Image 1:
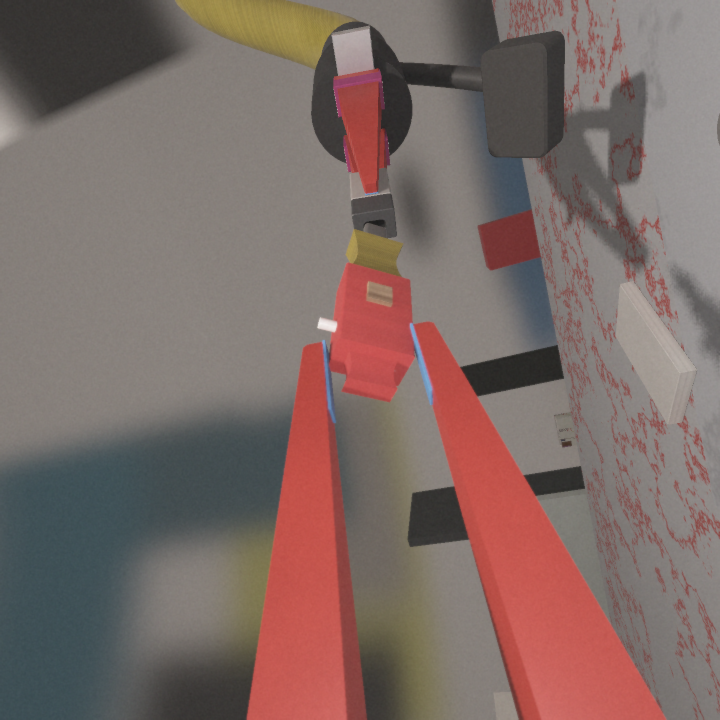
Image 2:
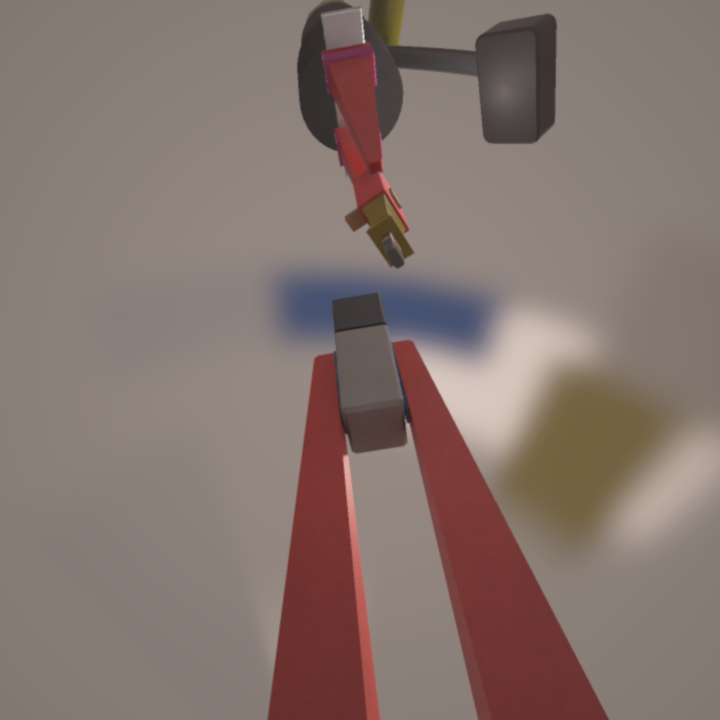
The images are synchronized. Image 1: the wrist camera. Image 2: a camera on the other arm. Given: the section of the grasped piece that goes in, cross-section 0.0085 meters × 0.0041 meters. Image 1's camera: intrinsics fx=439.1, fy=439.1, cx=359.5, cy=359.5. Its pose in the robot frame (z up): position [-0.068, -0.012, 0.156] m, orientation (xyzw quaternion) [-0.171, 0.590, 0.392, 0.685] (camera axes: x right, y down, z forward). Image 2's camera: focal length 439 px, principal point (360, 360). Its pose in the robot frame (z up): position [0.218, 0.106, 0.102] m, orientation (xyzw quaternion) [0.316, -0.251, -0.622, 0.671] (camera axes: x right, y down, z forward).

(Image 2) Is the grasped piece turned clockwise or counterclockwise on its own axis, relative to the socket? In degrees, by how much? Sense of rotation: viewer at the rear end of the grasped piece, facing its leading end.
25 degrees clockwise
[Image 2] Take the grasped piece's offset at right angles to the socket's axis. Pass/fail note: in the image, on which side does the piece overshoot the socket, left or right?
Right
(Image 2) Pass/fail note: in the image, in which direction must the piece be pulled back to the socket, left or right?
Left
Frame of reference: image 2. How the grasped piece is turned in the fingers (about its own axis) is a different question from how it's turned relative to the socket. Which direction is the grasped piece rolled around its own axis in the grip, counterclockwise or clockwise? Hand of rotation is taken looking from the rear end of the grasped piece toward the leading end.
Clockwise
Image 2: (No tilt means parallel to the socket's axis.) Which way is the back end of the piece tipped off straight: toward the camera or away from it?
The back end is tipped away from the camera.
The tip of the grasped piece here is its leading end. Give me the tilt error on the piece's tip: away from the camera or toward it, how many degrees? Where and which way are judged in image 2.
Toward the camera, 5°
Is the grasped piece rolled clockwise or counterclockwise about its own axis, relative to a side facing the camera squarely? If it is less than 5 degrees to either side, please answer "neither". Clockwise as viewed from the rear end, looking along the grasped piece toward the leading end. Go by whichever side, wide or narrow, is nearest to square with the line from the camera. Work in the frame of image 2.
Clockwise
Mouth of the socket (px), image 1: (374, 226)
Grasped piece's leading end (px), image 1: (374, 229)
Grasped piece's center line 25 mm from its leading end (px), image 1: (373, 268)
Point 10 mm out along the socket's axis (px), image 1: (376, 238)
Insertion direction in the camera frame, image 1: [-0.04, -0.73, 0.68]
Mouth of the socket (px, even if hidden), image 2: (359, 319)
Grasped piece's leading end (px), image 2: (395, 258)
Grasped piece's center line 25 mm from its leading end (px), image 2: (386, 229)
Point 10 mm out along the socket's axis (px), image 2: (356, 300)
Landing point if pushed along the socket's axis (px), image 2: (410, 311)
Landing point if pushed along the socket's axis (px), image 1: (370, 192)
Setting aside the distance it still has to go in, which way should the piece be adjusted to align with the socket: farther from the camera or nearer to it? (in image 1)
Farther
